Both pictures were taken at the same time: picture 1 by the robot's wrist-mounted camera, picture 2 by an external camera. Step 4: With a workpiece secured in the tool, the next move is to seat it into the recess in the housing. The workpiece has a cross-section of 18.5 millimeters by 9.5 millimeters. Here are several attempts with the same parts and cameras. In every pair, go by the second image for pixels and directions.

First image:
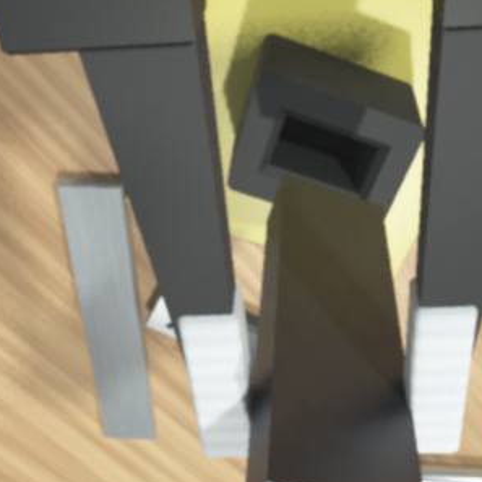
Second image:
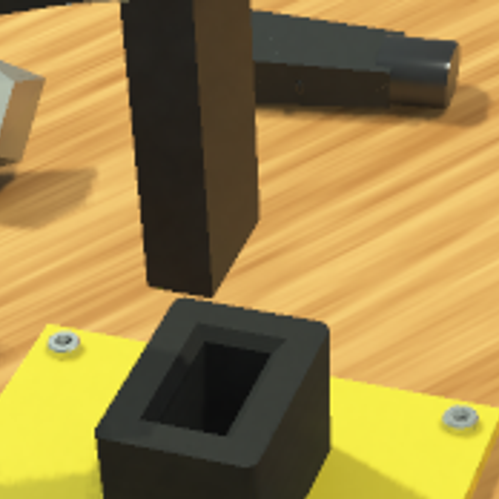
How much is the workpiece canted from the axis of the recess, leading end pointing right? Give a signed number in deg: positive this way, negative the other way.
0
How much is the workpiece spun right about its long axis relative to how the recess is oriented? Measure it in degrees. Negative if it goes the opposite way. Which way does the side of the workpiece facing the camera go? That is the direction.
0
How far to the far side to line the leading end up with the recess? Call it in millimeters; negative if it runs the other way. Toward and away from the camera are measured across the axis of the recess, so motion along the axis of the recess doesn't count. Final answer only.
+0.2
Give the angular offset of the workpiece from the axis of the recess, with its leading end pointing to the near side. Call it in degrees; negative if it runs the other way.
0
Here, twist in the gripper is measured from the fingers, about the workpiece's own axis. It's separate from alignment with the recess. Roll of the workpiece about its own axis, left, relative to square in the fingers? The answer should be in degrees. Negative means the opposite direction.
+22
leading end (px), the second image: [204, 257]
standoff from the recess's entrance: 20.7 mm

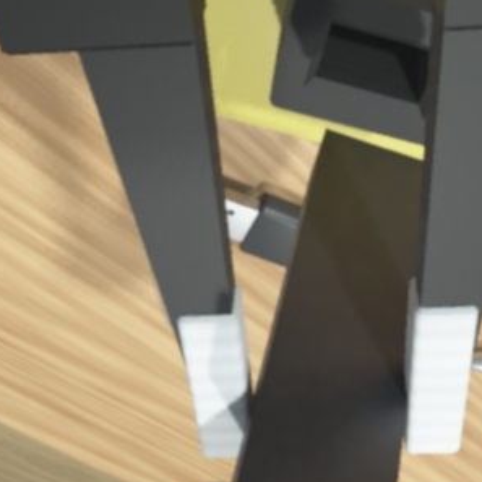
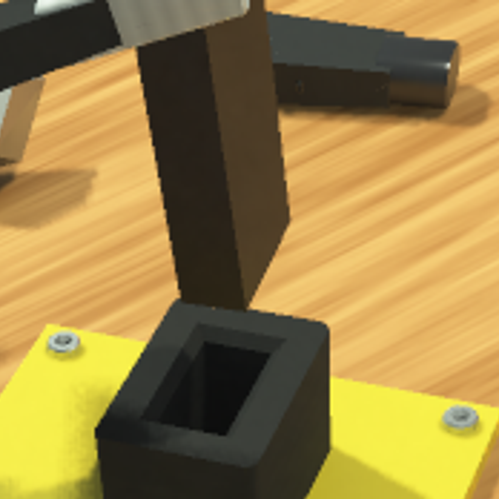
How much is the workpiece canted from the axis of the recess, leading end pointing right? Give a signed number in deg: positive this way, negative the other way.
+4
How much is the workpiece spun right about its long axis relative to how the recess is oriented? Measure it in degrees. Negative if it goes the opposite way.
0
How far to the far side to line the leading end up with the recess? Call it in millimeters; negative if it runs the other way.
+0.6
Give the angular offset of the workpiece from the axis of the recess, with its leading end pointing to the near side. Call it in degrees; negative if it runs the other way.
-5
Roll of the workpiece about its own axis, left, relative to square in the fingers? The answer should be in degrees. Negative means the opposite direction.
+17
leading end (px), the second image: [237, 266]
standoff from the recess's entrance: 19.2 mm

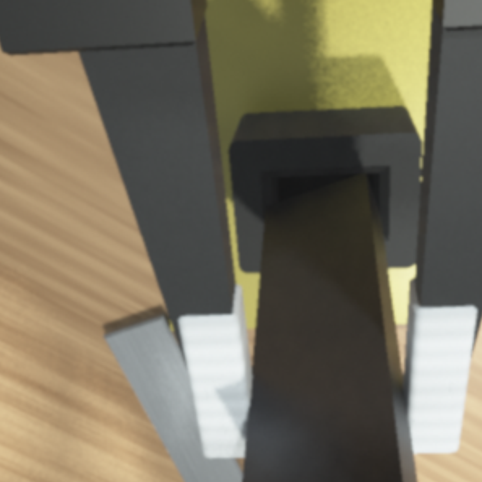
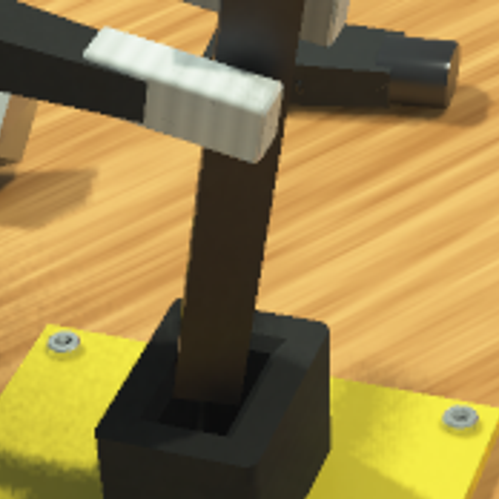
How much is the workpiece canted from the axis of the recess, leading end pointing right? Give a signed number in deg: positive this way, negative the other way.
-10
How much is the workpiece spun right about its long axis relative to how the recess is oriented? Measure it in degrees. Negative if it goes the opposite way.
+18
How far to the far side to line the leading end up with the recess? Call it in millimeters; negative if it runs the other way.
+0.2
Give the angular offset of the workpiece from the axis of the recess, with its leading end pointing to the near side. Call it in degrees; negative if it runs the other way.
-4
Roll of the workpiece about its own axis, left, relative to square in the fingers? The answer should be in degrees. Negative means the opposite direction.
-18
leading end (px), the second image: [209, 362]
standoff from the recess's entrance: 3.2 mm

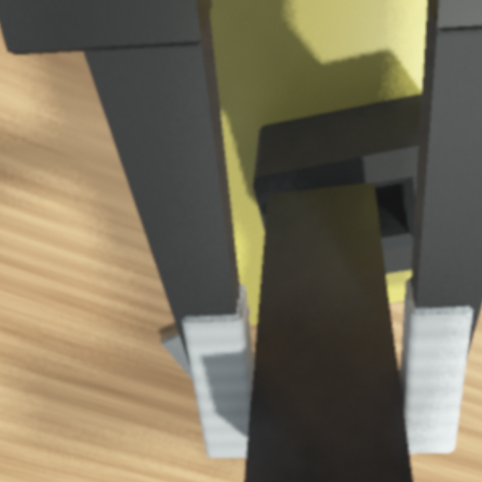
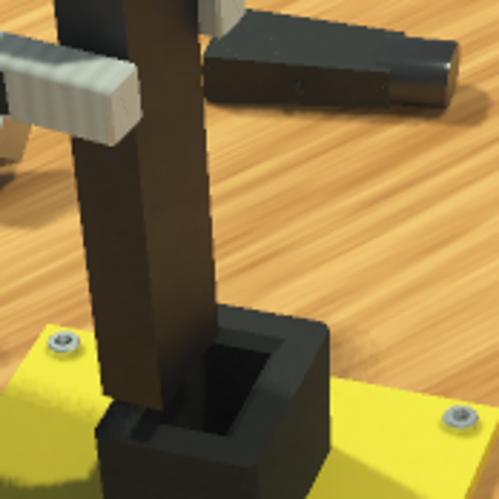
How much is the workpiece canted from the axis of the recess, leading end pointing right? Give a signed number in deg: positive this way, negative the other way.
0
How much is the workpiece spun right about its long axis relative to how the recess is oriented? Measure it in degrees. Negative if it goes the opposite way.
-5
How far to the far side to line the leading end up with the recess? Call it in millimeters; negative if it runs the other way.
+2.2
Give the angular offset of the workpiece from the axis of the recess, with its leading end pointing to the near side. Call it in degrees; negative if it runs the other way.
0
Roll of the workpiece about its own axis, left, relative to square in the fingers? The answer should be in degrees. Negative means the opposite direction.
-4
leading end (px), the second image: [161, 369]
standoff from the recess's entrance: 4.2 mm

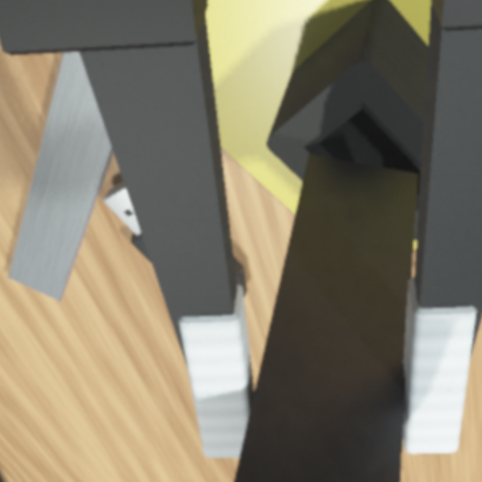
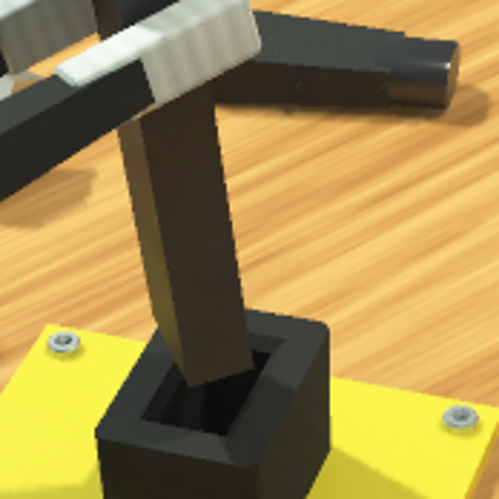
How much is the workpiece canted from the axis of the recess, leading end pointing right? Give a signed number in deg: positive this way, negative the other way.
+5
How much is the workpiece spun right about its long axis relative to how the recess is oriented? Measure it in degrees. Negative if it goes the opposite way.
+38
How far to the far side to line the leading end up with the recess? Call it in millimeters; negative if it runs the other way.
+2.7
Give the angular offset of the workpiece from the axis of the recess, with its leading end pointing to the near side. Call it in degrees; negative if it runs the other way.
+2
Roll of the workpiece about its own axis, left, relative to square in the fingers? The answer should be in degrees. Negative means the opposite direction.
+10
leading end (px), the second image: [203, 346]
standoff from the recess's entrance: 7.8 mm

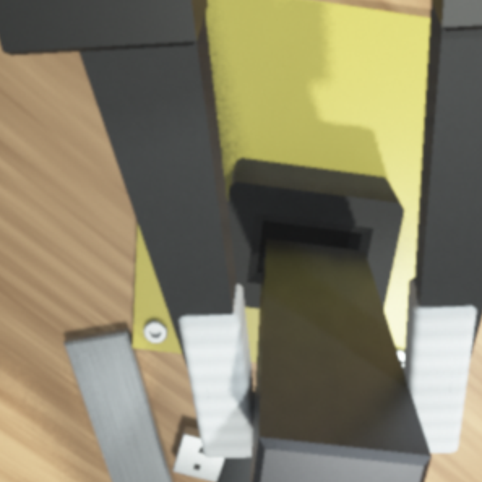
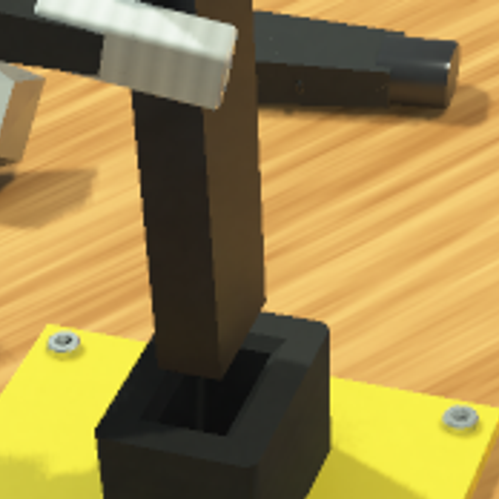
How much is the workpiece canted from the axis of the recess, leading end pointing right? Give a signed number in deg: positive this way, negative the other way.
0
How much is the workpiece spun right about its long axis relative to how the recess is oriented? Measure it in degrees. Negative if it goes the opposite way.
0
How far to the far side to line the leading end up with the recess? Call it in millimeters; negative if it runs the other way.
-0.3
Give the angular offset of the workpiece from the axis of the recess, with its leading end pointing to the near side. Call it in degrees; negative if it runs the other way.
0
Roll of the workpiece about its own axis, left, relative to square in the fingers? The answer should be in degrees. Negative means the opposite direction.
+11
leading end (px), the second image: [213, 339]
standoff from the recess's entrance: 6.7 mm
